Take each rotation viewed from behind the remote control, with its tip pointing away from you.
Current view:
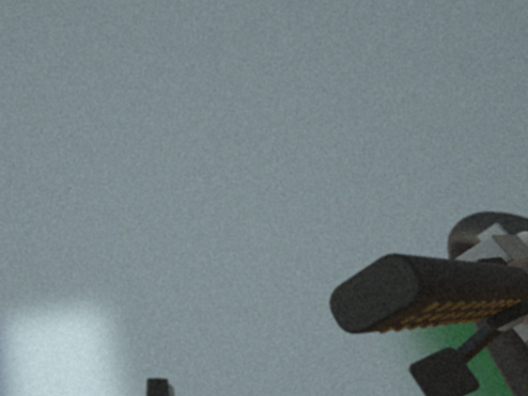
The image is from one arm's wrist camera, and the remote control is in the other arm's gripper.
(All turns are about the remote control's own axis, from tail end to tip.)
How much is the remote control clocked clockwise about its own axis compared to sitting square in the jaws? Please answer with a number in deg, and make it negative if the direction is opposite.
-3
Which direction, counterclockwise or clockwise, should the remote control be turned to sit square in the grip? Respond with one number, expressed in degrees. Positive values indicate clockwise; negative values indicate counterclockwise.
3
